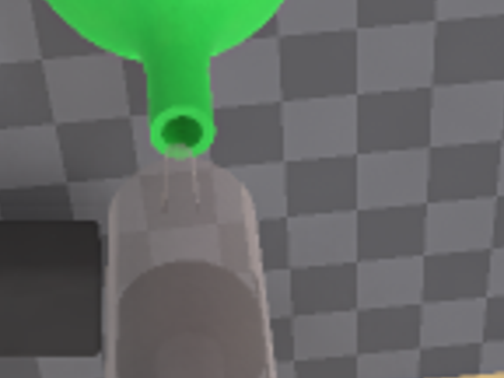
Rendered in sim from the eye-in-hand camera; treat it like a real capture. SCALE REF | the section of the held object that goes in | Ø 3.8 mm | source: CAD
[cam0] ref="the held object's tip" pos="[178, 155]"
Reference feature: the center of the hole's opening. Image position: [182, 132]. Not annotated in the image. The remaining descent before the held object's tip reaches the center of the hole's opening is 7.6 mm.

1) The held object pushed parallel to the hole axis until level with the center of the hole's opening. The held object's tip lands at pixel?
[175, 112]
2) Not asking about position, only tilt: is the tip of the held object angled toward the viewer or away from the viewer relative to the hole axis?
Away
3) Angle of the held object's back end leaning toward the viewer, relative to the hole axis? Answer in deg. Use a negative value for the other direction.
9.5
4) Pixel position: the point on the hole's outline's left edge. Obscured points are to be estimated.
[161, 134]
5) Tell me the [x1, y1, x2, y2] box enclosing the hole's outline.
[161, 115, 202, 149]
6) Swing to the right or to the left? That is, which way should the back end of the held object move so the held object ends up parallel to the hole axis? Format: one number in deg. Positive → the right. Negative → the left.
0.6
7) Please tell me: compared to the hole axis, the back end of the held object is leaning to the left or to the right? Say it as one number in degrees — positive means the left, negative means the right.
0.6
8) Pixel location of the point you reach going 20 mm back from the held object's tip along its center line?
[184, 255]
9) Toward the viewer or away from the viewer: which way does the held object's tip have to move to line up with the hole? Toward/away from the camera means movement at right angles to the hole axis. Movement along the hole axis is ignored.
Away
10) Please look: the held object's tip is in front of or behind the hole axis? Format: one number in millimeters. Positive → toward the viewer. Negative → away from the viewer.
3
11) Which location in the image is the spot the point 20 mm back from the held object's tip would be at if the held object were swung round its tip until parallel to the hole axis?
[188, 281]
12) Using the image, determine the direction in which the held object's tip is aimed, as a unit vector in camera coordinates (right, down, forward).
[-0.06, -0.66, 0.75]
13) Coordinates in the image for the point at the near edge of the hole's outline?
[181, 115]
